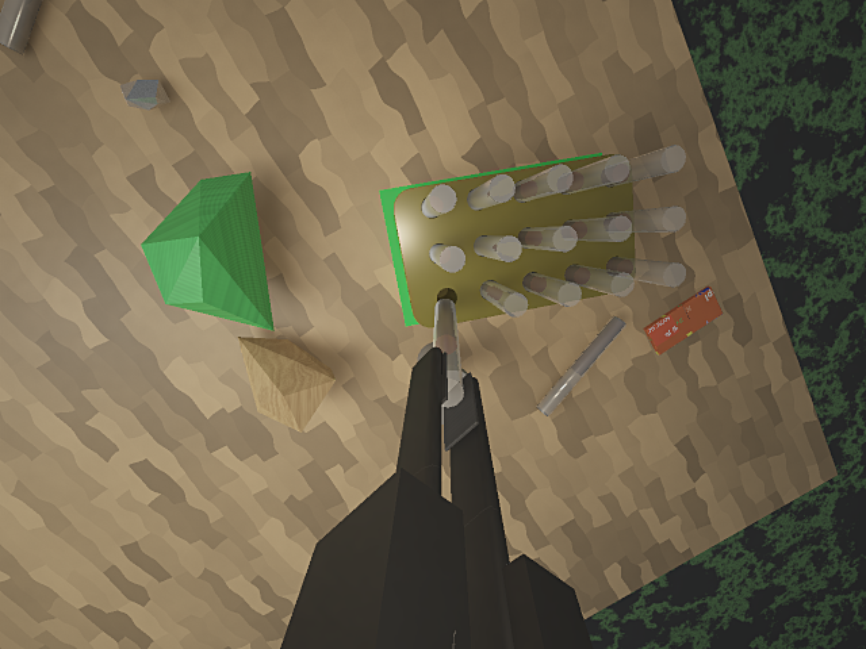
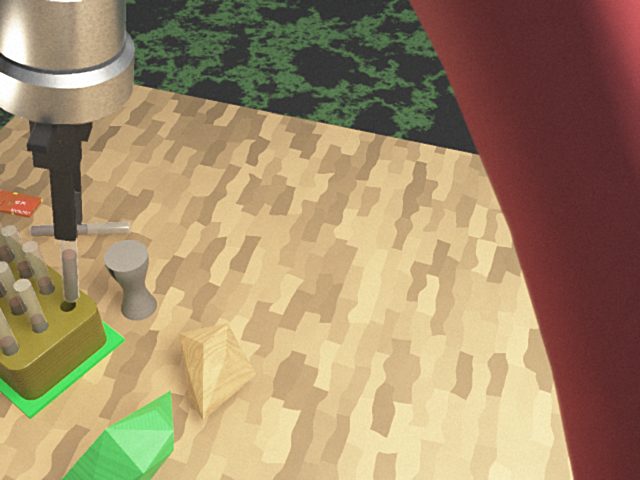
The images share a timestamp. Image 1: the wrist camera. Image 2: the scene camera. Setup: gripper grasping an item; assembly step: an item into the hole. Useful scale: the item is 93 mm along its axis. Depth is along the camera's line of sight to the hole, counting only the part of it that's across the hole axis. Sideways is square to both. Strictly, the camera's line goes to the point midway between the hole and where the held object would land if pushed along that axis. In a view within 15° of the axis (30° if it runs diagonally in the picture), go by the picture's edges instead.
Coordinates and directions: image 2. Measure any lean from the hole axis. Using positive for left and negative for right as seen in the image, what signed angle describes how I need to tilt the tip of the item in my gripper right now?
-10°

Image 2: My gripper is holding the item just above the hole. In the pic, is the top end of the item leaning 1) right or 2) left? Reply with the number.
1

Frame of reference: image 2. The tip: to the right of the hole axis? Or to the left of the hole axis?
Right

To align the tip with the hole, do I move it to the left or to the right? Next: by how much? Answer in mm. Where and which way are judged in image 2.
Left, 4.6 mm
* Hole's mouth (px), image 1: [447, 298]
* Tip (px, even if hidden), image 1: [445, 307]
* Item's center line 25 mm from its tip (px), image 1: [445, 323]
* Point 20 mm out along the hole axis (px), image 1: [451, 303]
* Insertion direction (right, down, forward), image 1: [-0.10, -0.23, 0.97]
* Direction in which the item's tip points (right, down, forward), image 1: [0.02, -0.37, 0.93]
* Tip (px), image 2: [71, 297]
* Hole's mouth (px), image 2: [68, 305]
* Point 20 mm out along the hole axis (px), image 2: [62, 289]
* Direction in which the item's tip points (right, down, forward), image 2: [-0.21, 0.67, 0.71]
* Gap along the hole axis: 9.5 mm
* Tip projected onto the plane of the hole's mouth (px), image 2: [74, 304]
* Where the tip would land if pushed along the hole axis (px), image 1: [443, 304]

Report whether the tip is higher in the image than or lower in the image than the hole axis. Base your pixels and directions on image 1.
Lower

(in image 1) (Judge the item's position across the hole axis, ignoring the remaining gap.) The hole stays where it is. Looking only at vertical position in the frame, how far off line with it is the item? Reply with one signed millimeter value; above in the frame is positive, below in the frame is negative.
-4.1 mm
